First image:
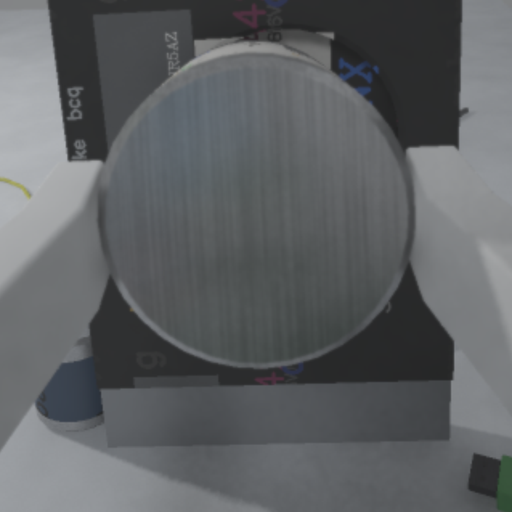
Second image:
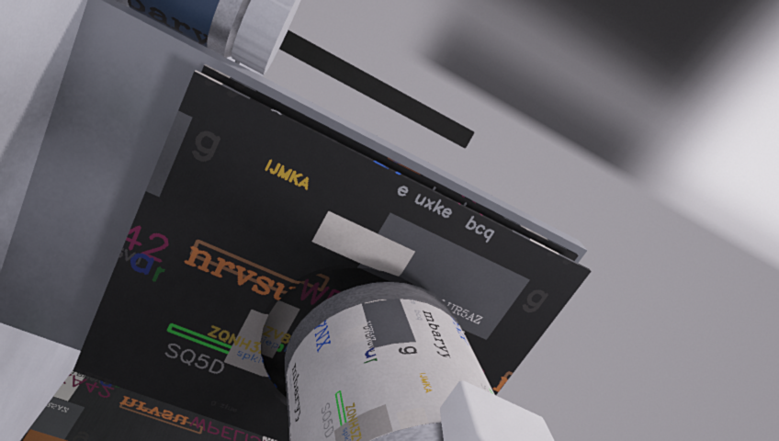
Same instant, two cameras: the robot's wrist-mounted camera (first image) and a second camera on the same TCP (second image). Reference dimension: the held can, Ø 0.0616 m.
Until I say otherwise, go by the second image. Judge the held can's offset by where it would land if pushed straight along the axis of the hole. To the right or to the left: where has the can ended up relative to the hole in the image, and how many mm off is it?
To the right, 7 mm
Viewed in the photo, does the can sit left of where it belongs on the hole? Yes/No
No
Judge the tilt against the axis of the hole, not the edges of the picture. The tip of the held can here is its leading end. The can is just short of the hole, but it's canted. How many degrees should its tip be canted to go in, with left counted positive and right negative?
-8°
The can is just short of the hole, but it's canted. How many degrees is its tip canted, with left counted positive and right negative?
+8°
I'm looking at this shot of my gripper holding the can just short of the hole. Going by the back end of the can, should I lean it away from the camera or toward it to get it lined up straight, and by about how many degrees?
Toward the camera, 6°
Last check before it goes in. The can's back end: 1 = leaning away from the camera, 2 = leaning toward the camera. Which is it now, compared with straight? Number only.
1
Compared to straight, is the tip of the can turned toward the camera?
Yes
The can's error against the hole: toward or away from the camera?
Toward
